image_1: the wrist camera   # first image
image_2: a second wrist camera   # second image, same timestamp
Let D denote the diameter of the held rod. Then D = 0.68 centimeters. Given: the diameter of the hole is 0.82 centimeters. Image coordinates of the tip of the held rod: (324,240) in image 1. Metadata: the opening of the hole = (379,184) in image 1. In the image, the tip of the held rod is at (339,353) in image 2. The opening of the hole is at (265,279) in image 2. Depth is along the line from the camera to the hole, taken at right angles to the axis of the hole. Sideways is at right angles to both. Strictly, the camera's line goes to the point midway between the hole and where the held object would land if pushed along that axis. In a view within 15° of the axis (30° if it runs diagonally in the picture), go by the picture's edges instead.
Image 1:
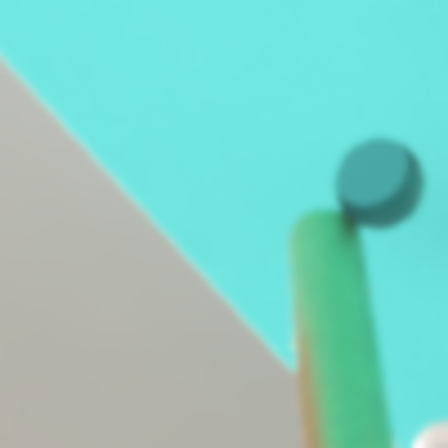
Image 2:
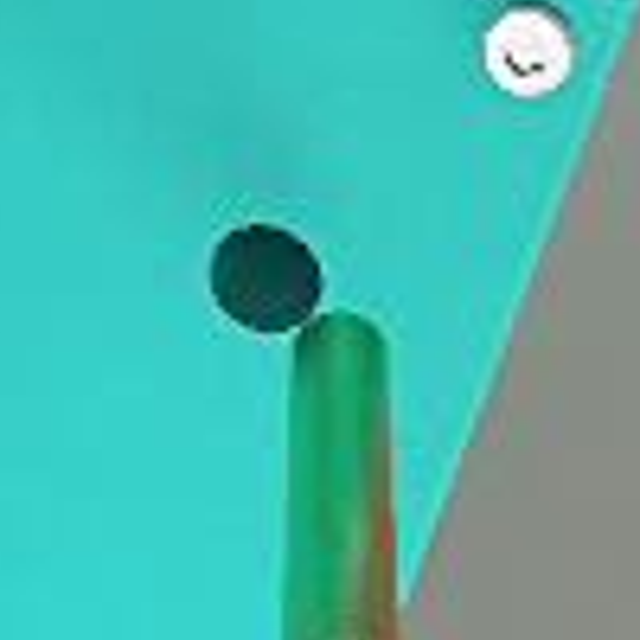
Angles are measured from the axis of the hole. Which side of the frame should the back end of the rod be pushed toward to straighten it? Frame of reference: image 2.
Left
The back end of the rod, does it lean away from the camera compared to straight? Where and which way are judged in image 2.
No
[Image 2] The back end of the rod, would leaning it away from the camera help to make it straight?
Yes
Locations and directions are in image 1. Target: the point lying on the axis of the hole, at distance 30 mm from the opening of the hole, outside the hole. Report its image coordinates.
(414,236)
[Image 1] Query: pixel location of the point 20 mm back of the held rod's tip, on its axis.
(335,333)
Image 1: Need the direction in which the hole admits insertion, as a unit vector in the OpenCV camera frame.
[-0.06, -0.36, 0.93]
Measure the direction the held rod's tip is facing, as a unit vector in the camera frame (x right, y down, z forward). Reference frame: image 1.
[-0.04, -0.56, 0.83]
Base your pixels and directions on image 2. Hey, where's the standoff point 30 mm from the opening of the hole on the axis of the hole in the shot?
(160,503)
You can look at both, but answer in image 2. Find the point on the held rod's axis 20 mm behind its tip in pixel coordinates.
(339,481)
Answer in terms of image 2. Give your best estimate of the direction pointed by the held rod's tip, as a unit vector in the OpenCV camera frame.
[0.02, -0.59, 0.81]
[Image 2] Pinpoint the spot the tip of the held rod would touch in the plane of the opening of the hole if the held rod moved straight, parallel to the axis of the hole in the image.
(353,318)
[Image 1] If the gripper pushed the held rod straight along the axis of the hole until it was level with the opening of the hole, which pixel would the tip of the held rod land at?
(320,231)
